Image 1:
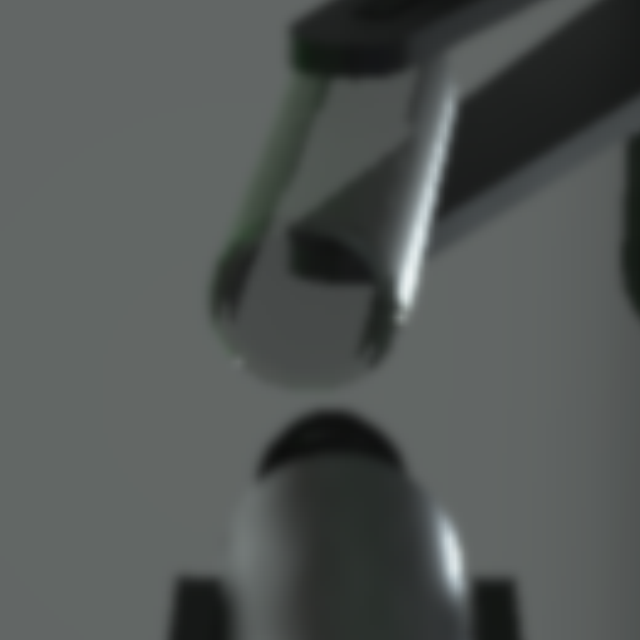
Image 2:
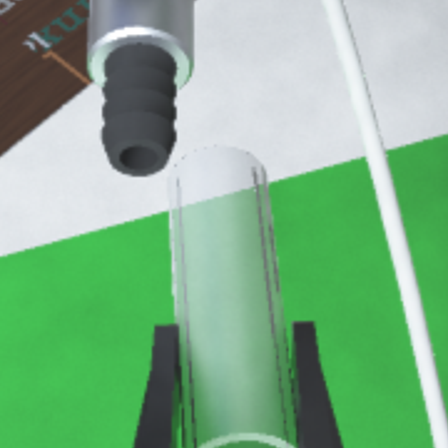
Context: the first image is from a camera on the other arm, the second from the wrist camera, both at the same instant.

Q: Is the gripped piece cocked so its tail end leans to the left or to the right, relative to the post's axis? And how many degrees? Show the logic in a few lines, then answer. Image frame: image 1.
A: Leading end at (305, 304)
30 mm back along its center line: (352, 154)
If it were straight, that would be at (297, 172)
The difference has a component of 55.0 px to the right
At about 13.19 px/mm, that's 55.0 / 13.19 = 4.2 mm
Its tail end leans asin(4.2 / 30) = 8° that way, so its leading end points to the left
=> 8° right
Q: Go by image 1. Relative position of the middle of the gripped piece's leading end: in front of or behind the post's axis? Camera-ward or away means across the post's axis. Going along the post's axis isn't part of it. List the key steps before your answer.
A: Image 1: leading end at (305, 304), post at (330, 462)
Image 2: leading end at (217, 181), post at (138, 158)
Let g be the gap along the axis, d the offset away from image 1's camera, and s the offset to the right in image 1
s ≈ -1.0 mm
In image 1 it looks 10.7 mm out along the axis: 0.38 g - 0.92 d - 0.01 s = 10.7
In image 2 it looks 2.8 mm out along the axis: 0.78 g - 0.63 s = 2.8
Solving: g = 2.8 mm, d = -10.5 mm
=> In front
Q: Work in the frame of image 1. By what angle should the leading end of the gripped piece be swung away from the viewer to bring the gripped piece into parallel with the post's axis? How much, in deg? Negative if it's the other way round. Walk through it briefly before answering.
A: Leading end at (305, 304)
30 mm back along its center line: (352, 154)
If it were straight, that would be at (297, 172)
The difference has a component of 15.7 px toward the viewer
At about 12.64 px/mm, that's 15.7 / 12.64 = 1.2 mm
Its tail end leans asin(1.2 / 30) = 2° that way, so its leading end points away from the viewer
=> -2
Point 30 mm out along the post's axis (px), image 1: (320, 312)
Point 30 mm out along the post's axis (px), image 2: (134, 353)
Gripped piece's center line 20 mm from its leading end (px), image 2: (227, 294)
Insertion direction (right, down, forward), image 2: [-0.03, -0.79, 0.61]
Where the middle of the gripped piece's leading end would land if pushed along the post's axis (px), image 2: (217, 164)
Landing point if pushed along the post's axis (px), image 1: (305, 318)
